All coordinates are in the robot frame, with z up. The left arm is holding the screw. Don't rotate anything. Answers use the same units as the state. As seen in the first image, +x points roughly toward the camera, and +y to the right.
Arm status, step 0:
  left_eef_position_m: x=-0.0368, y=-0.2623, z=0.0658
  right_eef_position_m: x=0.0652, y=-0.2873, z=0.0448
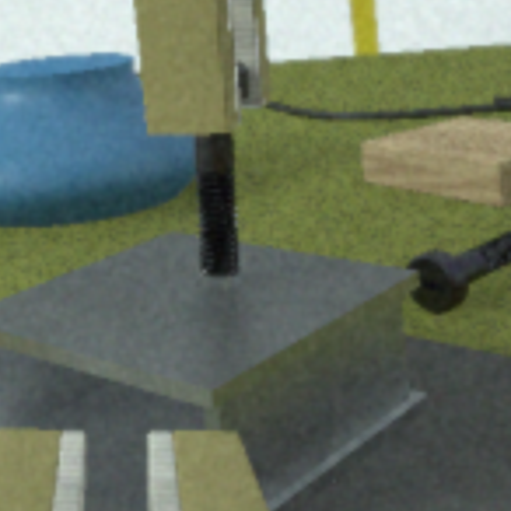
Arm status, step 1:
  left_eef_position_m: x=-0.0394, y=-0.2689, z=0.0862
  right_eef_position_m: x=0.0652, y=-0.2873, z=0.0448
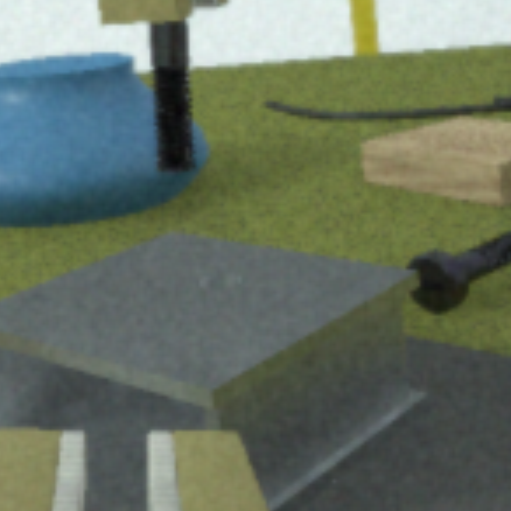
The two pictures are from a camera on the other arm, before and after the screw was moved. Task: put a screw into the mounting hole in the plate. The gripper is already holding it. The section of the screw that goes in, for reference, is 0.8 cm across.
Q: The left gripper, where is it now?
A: x=-0.0394, y=-0.2689, z=0.0862
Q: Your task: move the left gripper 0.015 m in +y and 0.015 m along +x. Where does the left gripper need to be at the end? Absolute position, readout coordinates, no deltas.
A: x=-0.0244, y=-0.2539, z=0.0862
